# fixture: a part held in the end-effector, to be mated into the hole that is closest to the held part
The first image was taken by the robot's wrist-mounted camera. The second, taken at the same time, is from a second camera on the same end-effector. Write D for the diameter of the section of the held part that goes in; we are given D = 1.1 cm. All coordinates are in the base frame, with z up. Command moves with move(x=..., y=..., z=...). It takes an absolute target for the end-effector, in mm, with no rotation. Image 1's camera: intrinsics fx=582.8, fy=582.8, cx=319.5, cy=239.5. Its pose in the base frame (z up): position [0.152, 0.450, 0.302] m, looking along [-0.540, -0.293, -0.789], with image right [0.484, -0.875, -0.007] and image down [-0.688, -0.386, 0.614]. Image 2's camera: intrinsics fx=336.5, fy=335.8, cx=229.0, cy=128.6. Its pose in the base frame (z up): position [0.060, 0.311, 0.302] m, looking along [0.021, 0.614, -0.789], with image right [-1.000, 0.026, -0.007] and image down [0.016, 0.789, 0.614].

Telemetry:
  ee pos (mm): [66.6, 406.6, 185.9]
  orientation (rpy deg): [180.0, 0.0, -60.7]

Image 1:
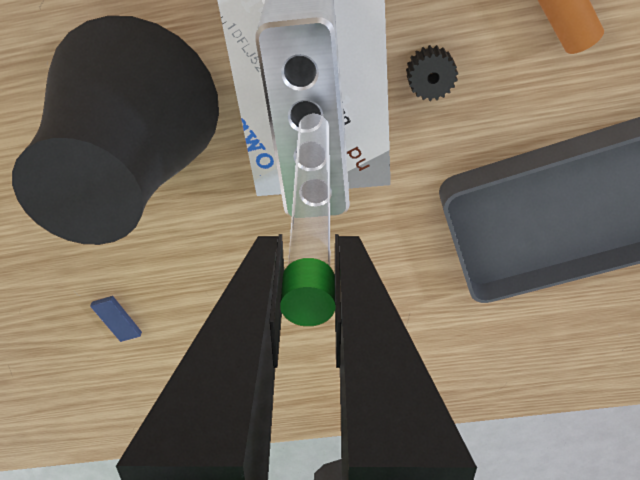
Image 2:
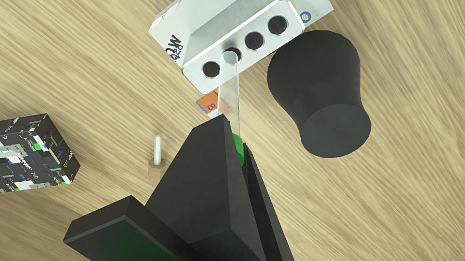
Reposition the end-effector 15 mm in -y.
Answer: move(x=66.6, y=391.6, z=185.9)

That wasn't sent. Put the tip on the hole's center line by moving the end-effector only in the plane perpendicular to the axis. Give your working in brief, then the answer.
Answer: Now at [66.6, 406.6, 185.9]
Move by [-1.7, 2.8, 0.0]
x: 66.6 - 1.7 = 64.9
y: 406.6 + 2.8 = 409.4
z: 185.9 + 0.0 = 185.9
So: move(x=64.9, y=409.4, z=185.9)
